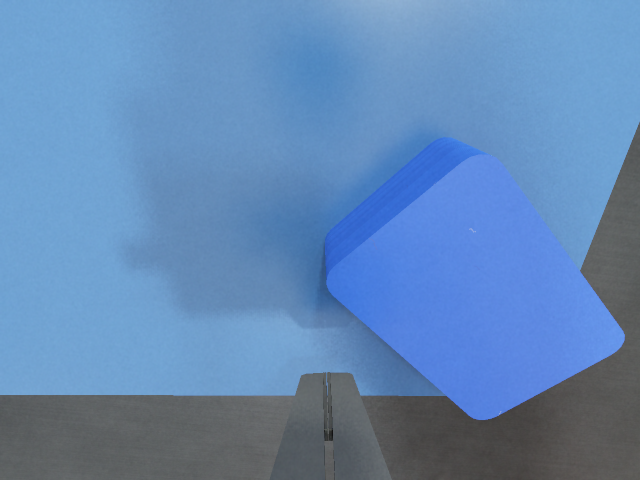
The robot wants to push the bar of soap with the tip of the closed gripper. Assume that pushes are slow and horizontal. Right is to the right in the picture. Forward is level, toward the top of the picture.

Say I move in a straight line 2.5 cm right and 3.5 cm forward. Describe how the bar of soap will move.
It slides, and turns clockwise by about 20° (seen from above).

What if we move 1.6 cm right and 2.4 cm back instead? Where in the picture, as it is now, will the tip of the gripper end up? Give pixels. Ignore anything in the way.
[370, 424]

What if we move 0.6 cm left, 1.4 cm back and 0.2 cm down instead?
[309, 399]
